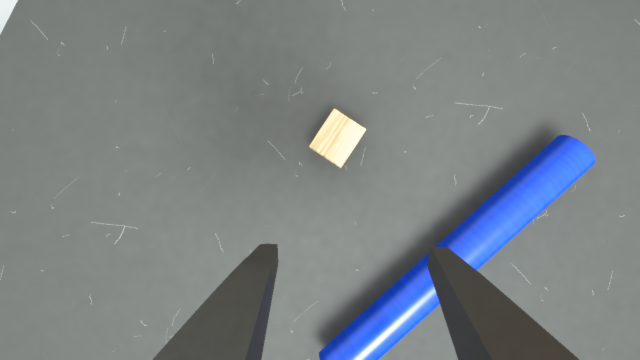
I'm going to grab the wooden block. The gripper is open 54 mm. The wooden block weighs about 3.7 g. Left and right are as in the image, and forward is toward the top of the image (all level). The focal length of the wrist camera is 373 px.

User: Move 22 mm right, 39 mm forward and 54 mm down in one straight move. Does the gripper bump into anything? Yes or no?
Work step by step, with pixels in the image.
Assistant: Path of the gripper's tip: (353, 254) to (389, 156)
Height above the table: 87 mm to 33 mm
Nothing is in the way.
Answer: No

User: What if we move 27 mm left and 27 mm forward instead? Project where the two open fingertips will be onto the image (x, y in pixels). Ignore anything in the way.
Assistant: (203, 178) and (352, 180)

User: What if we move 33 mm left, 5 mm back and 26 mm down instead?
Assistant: (208, 254) and (333, 256)

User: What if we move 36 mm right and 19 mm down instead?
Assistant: (372, 244) and (505, 247)
